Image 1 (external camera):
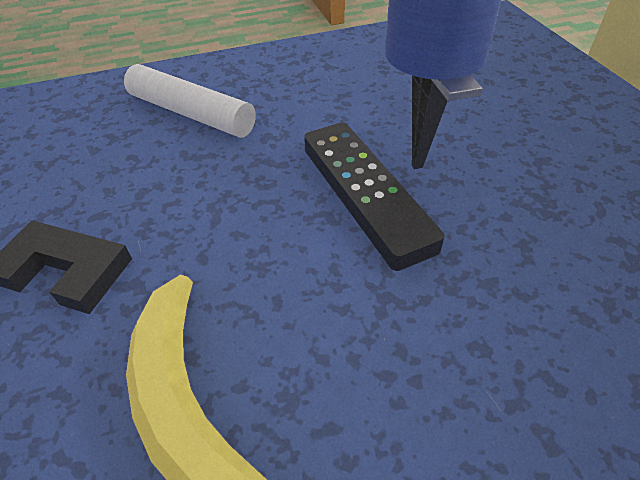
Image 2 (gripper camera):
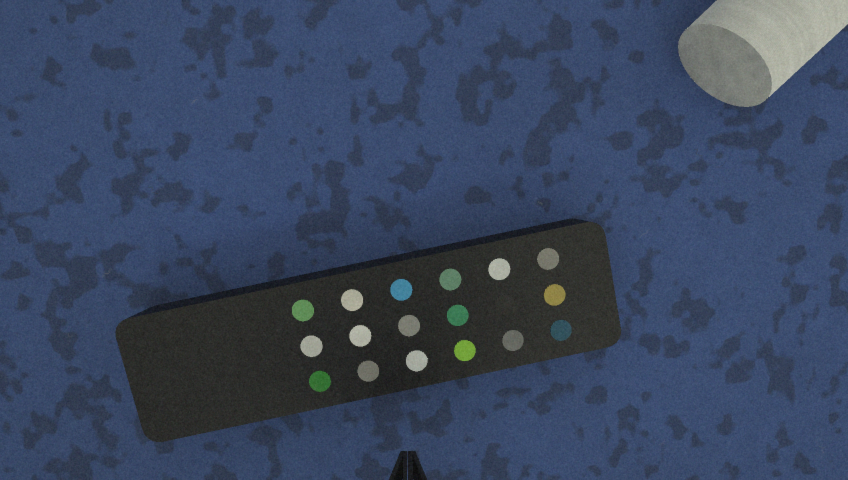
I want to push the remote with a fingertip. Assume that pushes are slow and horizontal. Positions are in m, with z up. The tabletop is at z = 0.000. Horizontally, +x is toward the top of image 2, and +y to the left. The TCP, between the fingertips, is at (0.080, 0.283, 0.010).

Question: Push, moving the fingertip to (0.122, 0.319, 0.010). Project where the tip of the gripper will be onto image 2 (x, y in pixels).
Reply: (299, 343)

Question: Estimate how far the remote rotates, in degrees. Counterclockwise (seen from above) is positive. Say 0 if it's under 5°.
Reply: -18

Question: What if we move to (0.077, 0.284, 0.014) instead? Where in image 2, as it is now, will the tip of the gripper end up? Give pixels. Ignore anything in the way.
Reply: (403, 474)
